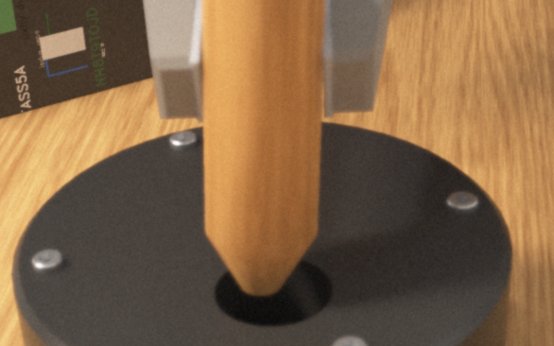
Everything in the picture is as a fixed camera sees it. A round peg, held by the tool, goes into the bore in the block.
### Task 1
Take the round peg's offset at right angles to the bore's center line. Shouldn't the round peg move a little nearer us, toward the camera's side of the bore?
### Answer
Yes
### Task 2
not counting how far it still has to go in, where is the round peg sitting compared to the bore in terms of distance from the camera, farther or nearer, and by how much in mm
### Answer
farther, 1.3 mm
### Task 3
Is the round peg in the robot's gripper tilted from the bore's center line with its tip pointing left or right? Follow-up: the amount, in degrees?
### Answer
left, 3 degrees
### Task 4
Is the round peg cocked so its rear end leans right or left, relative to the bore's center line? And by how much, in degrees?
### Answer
right, 3 degrees
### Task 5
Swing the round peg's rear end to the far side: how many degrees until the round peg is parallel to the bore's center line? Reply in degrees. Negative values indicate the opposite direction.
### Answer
-4
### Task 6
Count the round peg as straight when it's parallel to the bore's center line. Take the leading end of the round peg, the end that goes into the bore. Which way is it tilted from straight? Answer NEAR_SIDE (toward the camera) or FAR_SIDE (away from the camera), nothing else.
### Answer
NEAR_SIDE
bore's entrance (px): [273, 290]
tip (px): [260, 285]
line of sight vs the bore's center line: 54 degrees
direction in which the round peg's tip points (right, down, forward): [0.04, 0.85, 0.52]
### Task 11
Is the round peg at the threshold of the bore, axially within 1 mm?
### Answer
yes
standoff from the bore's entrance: 0.5 mm
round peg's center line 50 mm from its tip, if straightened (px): [246, 41]
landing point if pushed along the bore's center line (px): [260, 287]
